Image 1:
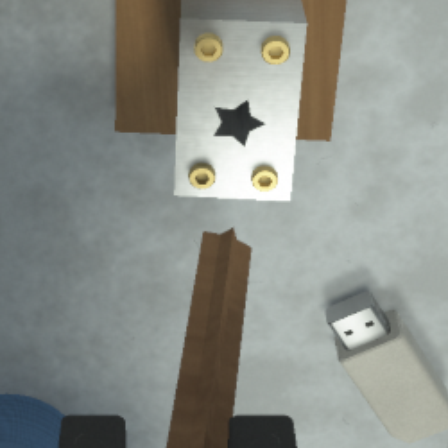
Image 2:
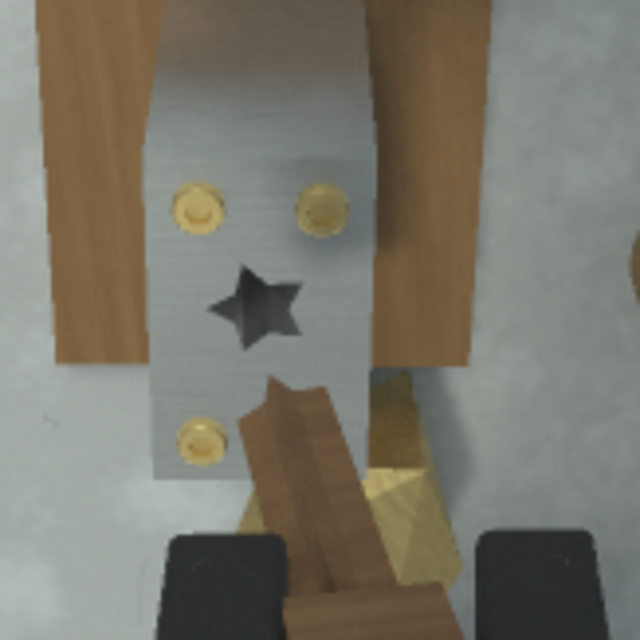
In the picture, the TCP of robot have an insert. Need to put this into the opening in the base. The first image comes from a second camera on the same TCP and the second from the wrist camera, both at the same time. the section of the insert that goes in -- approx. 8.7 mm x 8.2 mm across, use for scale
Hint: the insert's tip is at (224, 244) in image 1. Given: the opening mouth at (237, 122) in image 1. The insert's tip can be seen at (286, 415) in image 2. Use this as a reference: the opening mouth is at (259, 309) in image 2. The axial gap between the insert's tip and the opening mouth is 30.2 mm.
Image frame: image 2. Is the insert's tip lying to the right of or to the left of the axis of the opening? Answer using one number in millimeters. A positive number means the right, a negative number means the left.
2.8
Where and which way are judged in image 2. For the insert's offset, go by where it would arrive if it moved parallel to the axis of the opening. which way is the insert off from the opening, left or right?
right
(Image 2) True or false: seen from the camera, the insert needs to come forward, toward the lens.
False
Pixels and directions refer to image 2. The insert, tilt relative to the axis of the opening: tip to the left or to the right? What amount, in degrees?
7° left
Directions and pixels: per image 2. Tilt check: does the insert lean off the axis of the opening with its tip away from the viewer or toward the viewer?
away
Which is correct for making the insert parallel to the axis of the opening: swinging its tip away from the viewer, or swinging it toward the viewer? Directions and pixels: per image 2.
toward
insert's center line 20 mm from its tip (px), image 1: (210, 342)
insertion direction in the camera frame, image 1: [0.06, -0.41, 0.91]
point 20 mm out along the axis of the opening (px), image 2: (256, 411)
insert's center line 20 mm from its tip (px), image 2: (316, 511)
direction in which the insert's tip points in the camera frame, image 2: [-0.19, -0.36, 0.91]
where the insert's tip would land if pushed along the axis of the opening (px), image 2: (286, 258)
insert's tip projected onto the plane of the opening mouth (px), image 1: (221, 149)
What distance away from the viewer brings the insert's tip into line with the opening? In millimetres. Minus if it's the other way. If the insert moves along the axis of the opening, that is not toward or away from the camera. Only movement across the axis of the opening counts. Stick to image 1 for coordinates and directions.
-5.8
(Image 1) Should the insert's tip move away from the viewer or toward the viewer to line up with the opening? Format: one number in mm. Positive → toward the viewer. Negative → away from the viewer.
5.8
